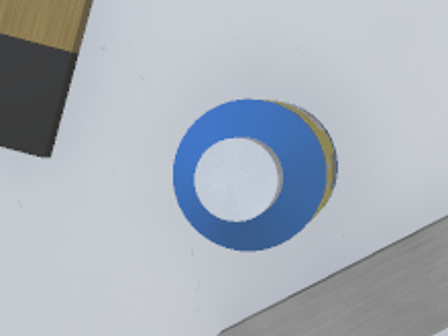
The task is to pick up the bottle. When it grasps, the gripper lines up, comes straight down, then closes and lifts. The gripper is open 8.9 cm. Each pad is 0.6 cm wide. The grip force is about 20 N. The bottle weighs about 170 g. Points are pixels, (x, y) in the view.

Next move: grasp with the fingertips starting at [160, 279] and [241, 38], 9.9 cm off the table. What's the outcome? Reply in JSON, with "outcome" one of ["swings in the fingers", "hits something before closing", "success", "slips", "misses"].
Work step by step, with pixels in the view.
Way in: clear.
The fingers overlap it by 2.3 cm from their tips.
They meet a corner or a slope.
That's too steep for friction to hold.
Answer: {"outcome": "slips"}
